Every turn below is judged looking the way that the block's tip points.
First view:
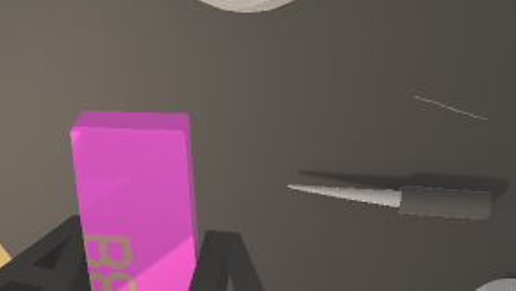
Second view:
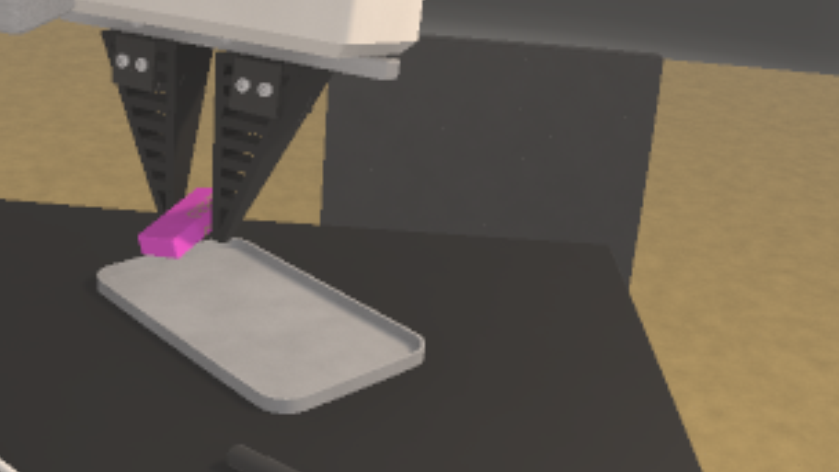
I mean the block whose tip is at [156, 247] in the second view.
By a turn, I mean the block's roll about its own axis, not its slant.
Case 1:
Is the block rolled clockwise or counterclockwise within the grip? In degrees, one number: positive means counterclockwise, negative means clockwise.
-9.7
